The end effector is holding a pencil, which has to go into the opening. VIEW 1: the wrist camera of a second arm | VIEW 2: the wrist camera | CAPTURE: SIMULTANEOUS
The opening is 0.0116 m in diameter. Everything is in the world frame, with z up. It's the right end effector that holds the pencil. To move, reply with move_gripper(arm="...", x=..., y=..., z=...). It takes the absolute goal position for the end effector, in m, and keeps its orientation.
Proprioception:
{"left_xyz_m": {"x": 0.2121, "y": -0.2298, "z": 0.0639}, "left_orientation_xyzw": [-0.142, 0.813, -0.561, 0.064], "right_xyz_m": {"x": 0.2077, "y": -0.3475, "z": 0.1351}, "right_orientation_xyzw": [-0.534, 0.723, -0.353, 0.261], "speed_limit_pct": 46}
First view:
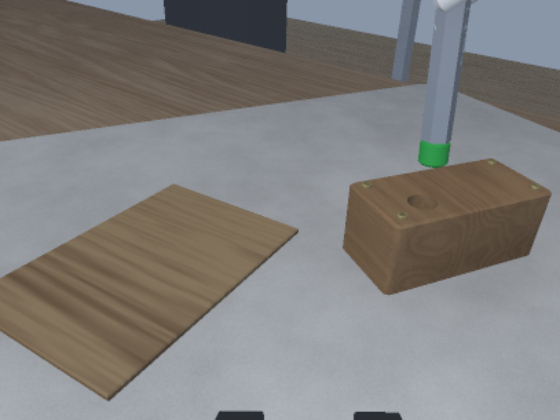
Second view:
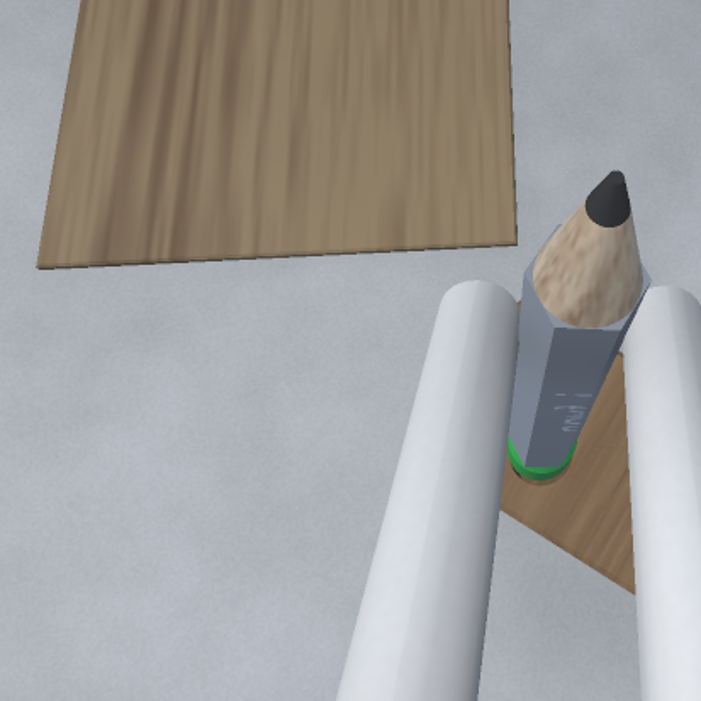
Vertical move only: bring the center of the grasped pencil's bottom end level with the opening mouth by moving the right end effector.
move_gripper(arm="right", x=0.2077, y=-0.3475, z=0.1190)
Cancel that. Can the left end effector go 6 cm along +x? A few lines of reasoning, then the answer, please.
Now at {"x": 0.2121, "y": -0.2298, "z": 0.0639}
Move by {"x": 0.0600, "y": 0.0000, "z": 0.0000}
x: 0.2121 + 0.0600 = 0.2721
y: -0.2298 + 0.0000 = -0.2298
z: 0.0639 + 0.0000 = 0.0639
=> move_gripper(arm="left", x=0.2721, y=-0.2298, z=0.0639)
